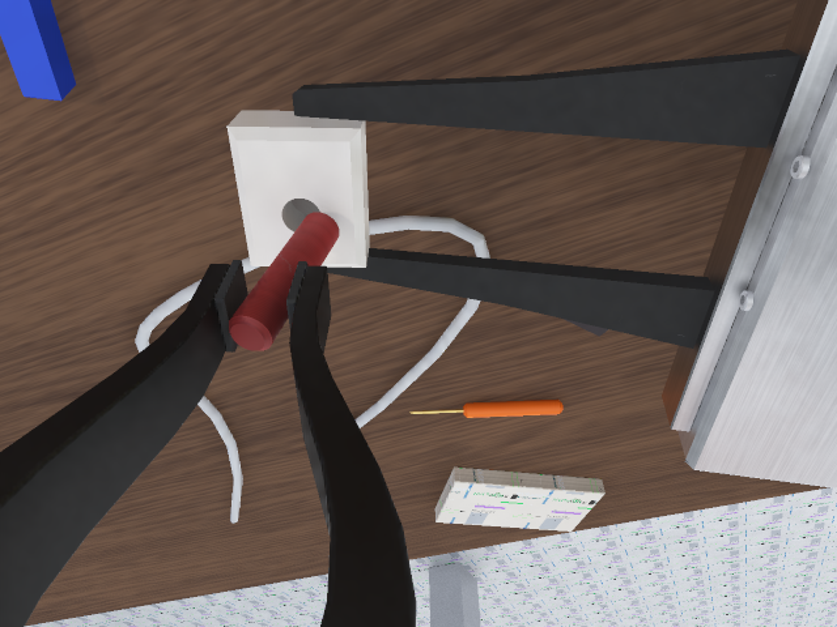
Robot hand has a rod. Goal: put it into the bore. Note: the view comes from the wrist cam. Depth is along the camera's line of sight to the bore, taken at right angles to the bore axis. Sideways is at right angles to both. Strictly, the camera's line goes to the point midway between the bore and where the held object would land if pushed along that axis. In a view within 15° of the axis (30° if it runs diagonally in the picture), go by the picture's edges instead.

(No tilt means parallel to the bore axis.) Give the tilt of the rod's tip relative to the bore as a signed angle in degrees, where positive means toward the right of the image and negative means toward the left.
+10°

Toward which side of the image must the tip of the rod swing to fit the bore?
Left

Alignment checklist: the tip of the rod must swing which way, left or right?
left

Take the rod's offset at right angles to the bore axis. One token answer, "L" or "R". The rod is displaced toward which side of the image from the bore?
R

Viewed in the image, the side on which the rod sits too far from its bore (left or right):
Right

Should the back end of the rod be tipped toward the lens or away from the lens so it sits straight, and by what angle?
Toward the lens, 12°

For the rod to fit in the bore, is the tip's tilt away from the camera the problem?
No
